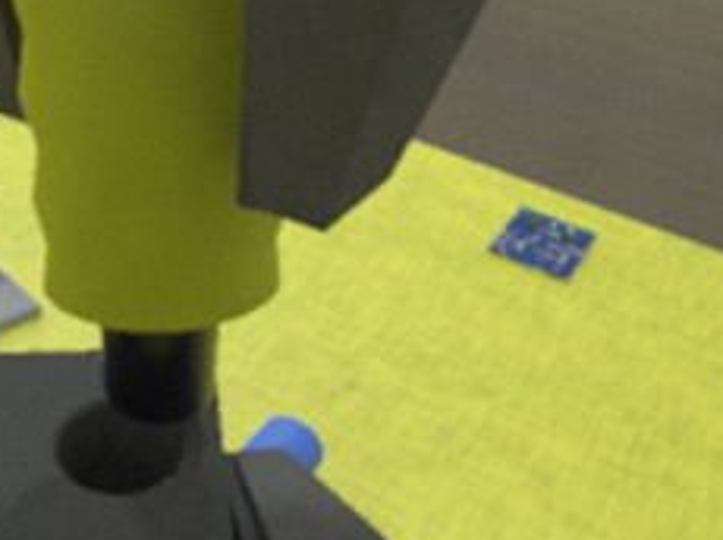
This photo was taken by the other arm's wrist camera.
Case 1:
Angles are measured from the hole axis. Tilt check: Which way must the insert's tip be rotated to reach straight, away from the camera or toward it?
The tip must be rotated 2° toward the camera.
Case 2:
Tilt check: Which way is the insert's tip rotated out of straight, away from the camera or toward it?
The tip is rotated 2° away from the camera.
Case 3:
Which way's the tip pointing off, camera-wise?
Away from the camera.
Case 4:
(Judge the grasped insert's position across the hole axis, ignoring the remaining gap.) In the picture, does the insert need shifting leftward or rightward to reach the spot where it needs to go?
It needs shifting leftward.
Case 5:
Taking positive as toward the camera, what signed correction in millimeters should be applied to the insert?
+4.5 mm
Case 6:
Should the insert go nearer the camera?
Yes
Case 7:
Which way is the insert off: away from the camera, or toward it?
away
